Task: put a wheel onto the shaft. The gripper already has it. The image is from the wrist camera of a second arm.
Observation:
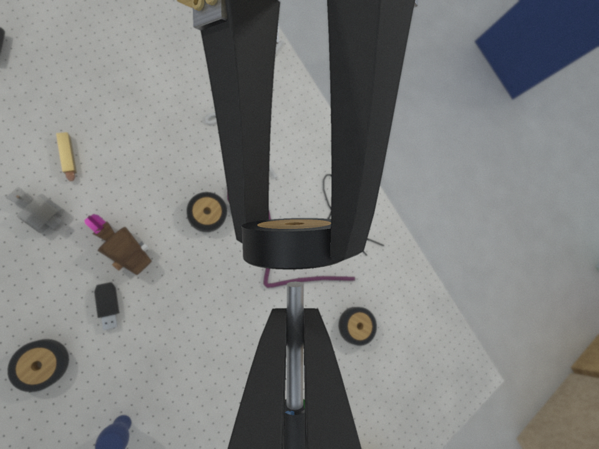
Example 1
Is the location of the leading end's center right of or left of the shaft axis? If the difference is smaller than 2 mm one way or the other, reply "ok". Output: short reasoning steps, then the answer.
Leading end at (295, 257), shaft at (295, 284)
Gap along the axis ≈ 11.2 mm
Pushed straight on, it lands at (295, 283)
Its miss has a component of 0.2 px left
Scale that way ≈ 2.43 px/mm
Offset = 0.2 / 2.43 = 0.1 mm
=> ok
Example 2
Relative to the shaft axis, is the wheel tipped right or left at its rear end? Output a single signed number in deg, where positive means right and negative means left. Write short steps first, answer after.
Leading end at (295, 257)
10 mm back along its center line: (294, 232)
If it were straight, that would be at (295, 232)
The difference has a component of 0.7 px left
At about 2.46 px/mm, that's 0.7 / 2.46 = 0.3 mm
Its rear end leans asin(0.3 / 10) = 2° that way, so its leading end points right
=> -2
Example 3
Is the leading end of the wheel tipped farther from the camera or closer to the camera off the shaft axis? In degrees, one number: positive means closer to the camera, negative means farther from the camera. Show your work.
If it were straight, the wheel would be seen about 76° from end-on
It's seen about 77° from end-on
Its rear end leans 77 - 76 = 1° farther from the camera, so its leading end points closer to the camera
=> +1
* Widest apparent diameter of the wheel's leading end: 104 px
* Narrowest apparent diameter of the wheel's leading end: 23 px
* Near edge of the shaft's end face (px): (295, 287)
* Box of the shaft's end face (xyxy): [286, 281, 304, 287]
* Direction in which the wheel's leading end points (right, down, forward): [0.02, 0.99, 0.11]
